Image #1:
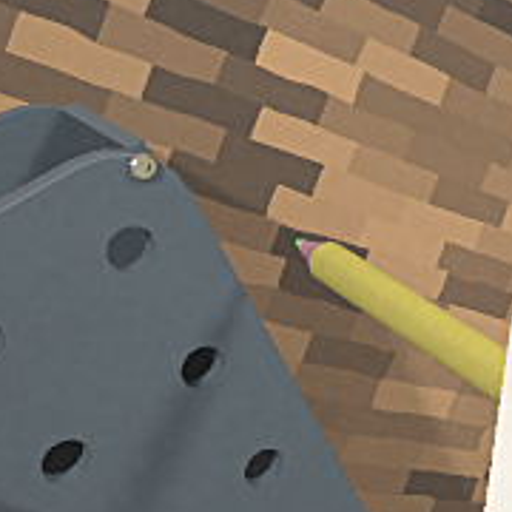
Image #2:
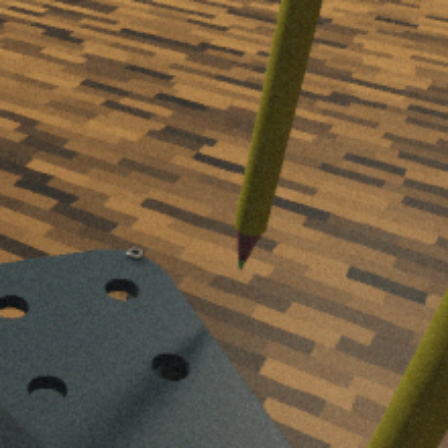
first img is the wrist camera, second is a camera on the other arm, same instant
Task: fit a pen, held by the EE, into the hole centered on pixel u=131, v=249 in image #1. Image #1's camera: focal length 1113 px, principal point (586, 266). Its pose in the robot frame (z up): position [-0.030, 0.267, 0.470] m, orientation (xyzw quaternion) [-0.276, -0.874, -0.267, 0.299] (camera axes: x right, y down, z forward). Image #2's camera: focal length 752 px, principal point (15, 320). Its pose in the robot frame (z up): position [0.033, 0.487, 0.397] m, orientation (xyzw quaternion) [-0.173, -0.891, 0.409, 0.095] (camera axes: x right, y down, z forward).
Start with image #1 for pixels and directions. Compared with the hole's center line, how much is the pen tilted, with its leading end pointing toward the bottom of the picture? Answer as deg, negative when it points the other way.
0
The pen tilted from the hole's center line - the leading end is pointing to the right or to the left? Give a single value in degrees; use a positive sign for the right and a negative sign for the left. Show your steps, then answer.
Leading end at (297, 241)
50 mm back along its center line: (446, 339)
If it were straight, that would be at (456, 334)
The difference has a component of 10.8 px to the left
At about 5.66 px/mm, that's 10.8 / 5.66 = 1.9 mm
Its back end leans asin(1.9 / 50) = 2° that way, so its leading end points to the right
=> 2
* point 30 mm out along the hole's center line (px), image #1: (206, 305)
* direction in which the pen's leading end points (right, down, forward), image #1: [-0.64, -0.32, 0.70]
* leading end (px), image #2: (240, 268)
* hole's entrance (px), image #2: (122, 289)
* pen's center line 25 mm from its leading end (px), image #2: (261, 175)
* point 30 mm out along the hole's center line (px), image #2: (138, 182)
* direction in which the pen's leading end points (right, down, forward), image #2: [0.01, 0.76, 0.65]
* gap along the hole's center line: 10.1 mm
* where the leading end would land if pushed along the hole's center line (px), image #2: (231, 302)
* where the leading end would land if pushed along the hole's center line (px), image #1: (271, 226)
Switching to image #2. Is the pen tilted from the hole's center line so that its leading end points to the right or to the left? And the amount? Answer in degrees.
2 deg right
